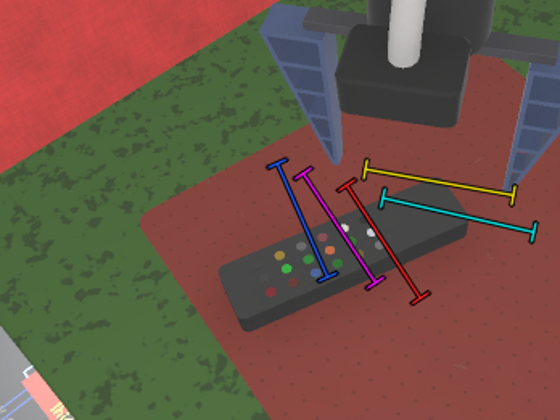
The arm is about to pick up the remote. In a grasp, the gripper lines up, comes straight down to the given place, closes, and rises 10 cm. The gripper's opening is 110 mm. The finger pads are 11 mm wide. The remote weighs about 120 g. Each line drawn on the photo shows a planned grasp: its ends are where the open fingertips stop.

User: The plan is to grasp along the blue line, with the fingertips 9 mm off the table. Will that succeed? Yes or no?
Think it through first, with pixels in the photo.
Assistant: Open fingertips: (277, 163) and (327, 277)
Way in: a finger hits the remote at (321, 278).
Answer: No
